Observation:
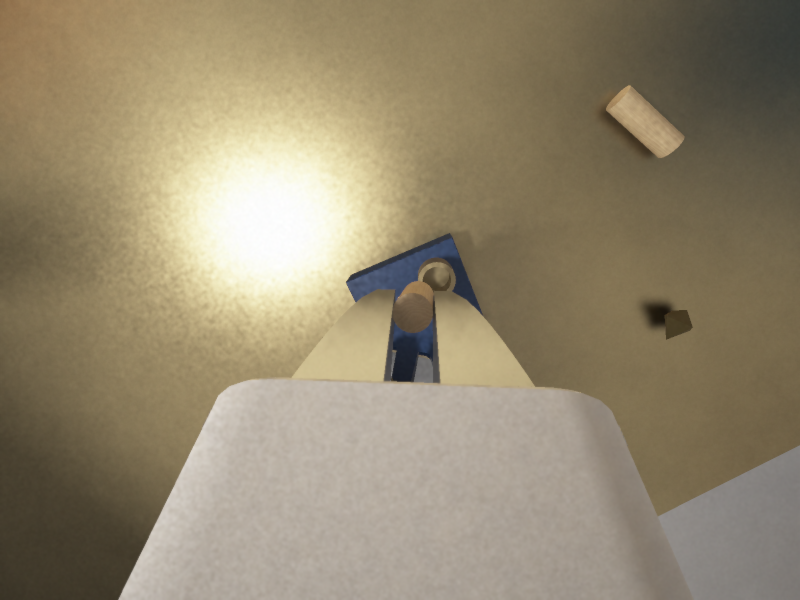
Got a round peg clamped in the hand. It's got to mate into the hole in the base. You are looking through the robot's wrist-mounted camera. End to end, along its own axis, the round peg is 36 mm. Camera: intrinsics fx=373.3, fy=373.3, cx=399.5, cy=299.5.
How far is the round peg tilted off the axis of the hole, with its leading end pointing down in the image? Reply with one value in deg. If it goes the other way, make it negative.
+9

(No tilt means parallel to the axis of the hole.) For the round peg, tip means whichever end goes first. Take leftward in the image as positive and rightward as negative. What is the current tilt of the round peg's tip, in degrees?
-3°

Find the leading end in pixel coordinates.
(418,296)

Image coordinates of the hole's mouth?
(436,280)

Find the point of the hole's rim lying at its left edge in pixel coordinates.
(422,280)

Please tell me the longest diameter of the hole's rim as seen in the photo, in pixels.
28 px

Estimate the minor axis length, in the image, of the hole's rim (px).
27 px

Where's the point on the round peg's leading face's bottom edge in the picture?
(417,312)

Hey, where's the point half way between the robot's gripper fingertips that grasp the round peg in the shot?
(414,296)

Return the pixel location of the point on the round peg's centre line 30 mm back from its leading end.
(413,309)

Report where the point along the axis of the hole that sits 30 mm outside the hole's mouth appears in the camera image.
(440,298)

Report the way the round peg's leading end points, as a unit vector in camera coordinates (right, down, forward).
[0.10, -0.15, 0.98]

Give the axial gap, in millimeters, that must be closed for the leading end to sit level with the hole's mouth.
Hard to tell from nearly end-on: probably 25 to 44 mm. A side view would settle it.

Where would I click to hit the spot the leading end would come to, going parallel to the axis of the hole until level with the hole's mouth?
(418,278)
